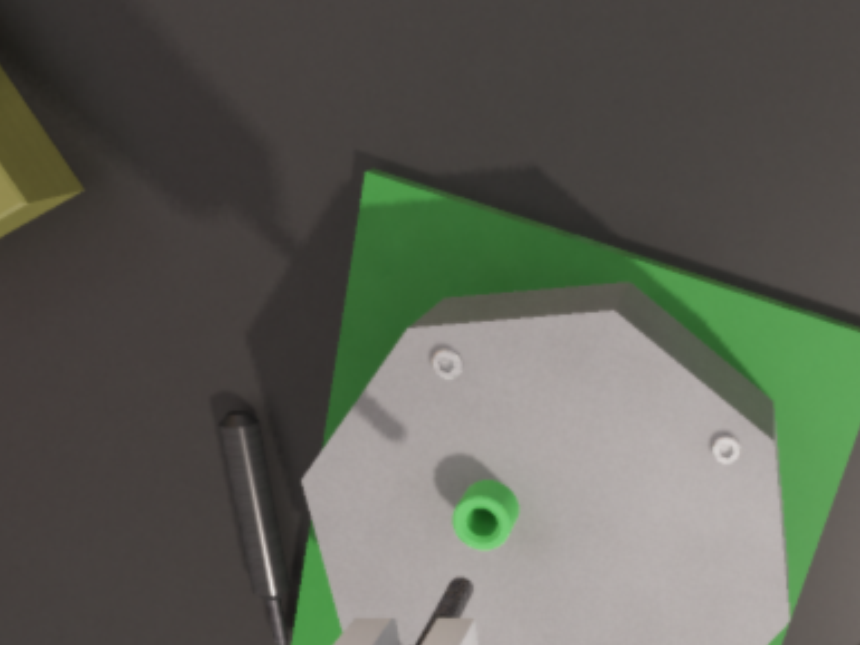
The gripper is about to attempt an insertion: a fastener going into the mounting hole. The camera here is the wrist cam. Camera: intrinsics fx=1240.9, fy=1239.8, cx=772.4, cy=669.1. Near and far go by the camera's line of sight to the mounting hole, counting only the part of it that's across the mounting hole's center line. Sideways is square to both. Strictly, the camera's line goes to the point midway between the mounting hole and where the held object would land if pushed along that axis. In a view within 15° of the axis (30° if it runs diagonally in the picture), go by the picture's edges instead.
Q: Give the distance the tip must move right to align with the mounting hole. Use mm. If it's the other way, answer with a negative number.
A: -2.3
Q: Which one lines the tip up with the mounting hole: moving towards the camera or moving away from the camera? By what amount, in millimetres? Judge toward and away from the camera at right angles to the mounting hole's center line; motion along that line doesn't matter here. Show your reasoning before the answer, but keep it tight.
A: Tip at (461, 587), mounting hole at (480, 524)
Gap along the axis ≈ 19.3 mm
Pushed straight in, it lands at (486, 542)
Its miss has a component of 13.1 px away from the camera
Scale that way ≈ 5.26 px/mm
Offset = 13.1 / 5.26 = 2.5 mm
=> 2.5 mm towards
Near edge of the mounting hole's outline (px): (487, 511)
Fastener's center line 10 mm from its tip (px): (447, 614)
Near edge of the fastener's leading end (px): (467, 577)
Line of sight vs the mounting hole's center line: 24°
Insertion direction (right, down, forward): [0.00, -0.46, 0.89]
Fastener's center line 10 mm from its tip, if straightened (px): (447, 613)
